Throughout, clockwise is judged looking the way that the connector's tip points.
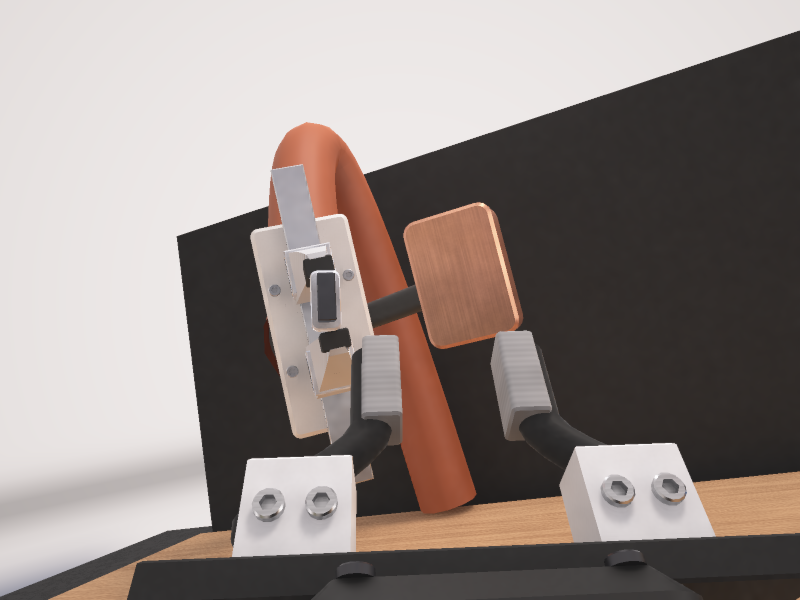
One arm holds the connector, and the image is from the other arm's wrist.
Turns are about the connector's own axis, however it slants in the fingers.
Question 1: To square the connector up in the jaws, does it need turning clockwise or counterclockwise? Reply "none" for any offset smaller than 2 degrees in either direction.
clockwise
